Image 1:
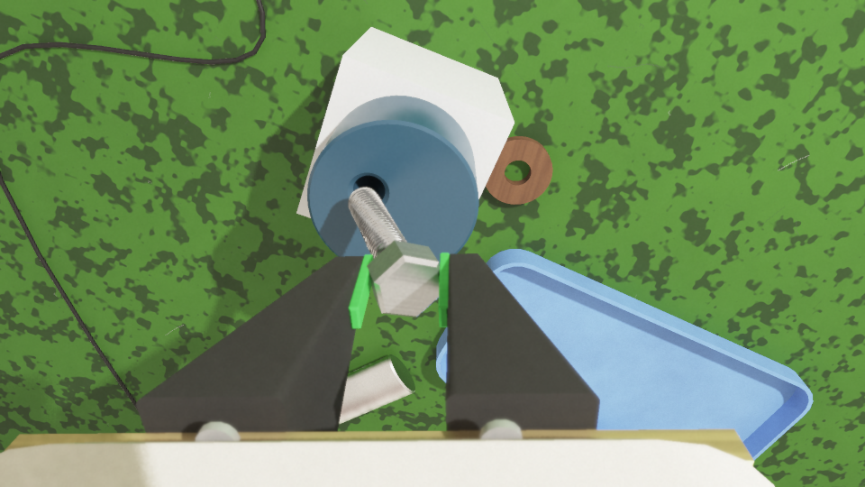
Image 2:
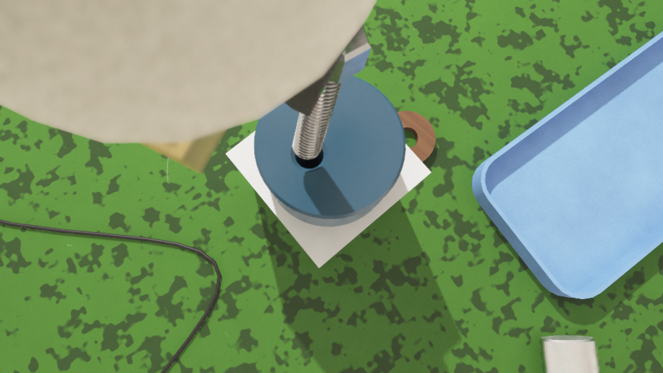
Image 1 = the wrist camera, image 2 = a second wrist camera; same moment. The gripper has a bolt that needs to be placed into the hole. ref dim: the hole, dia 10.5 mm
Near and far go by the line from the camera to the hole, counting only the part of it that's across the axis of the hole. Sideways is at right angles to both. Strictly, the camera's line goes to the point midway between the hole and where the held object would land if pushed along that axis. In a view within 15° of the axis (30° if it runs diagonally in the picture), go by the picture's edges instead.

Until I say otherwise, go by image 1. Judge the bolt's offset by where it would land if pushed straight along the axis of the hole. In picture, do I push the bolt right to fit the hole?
Yes
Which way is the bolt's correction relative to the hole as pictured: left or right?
Right
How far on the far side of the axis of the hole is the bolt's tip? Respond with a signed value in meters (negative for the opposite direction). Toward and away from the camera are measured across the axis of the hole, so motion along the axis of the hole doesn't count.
-0.0004
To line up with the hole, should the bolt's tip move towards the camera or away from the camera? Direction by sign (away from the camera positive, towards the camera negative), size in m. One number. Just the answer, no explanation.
0.0004
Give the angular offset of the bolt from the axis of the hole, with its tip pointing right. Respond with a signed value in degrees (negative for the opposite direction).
-19
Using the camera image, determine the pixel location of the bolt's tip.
(363, 201)
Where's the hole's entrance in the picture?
(368, 192)
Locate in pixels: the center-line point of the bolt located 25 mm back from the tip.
(383, 237)
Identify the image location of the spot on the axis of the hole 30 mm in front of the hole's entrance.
(354, 235)
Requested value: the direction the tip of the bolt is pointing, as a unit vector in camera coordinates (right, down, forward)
[-0.32, -0.45, 0.84]
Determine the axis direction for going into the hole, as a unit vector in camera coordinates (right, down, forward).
[0.03, -0.47, 0.88]
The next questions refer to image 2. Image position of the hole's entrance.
(309, 153)
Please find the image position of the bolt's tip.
(306, 148)
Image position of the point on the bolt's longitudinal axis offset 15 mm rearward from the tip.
(313, 122)
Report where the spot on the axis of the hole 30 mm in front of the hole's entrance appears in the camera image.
(306, 127)
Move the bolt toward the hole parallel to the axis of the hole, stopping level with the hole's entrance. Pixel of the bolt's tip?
(307, 154)
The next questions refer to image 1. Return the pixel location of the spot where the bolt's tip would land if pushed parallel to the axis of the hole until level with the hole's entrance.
(367, 190)
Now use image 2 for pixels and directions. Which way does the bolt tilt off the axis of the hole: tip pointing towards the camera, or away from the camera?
Towards
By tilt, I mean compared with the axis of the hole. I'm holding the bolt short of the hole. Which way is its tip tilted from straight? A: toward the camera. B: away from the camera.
A
